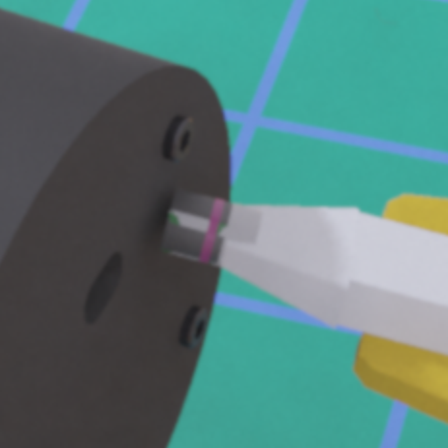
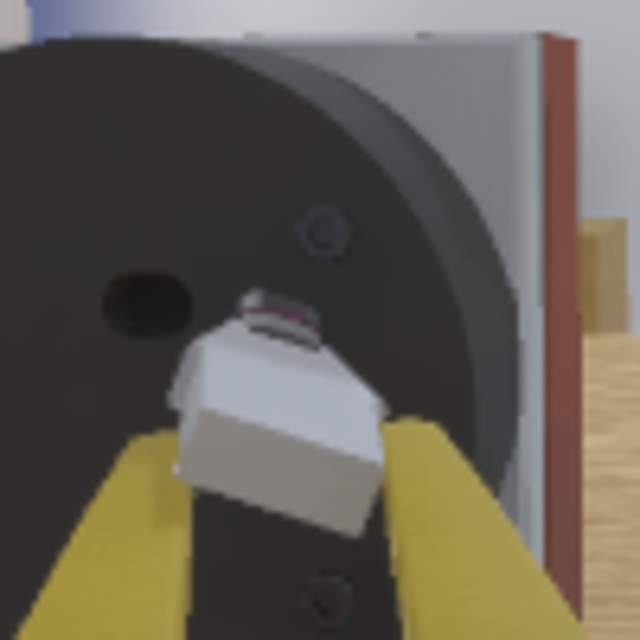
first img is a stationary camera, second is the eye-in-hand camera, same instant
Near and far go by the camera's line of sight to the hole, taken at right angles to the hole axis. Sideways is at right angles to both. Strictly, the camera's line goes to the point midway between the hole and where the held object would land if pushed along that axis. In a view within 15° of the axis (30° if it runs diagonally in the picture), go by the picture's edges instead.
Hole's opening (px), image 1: [103, 288]
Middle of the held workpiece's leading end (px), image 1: [168, 218]
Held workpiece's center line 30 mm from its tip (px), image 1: [434, 290]
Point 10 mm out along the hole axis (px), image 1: [189, 319]
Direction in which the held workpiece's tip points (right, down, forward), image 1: [-0.97, -0.26, 0.01]
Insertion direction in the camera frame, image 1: [-0.91, -0.27, 0.33]
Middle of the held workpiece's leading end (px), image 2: [274, 324]
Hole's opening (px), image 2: [147, 305]
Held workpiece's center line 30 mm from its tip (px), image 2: [280, 452]
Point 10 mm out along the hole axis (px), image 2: [112, 317]
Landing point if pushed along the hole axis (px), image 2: [278, 322]
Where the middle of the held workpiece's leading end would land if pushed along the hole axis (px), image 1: [157, 215]

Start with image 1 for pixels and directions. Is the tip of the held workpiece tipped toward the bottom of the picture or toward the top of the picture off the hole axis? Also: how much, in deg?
Down, 4°

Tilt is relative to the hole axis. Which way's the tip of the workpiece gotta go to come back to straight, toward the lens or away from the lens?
Away

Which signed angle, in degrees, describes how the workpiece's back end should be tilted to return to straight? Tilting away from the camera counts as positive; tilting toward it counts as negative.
-18°

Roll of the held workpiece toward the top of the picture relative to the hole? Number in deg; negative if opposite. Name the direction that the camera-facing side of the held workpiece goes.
22

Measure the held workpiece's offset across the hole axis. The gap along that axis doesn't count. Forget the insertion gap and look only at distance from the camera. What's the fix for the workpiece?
Move it toward the camera.

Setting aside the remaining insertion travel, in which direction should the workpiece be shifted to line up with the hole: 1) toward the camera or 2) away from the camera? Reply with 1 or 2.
1

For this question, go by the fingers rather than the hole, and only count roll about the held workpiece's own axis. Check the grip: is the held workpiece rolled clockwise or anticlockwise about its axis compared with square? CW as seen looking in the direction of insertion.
Clockwise

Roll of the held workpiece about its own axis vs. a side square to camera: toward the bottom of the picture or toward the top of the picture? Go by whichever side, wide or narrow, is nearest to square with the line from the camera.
Down
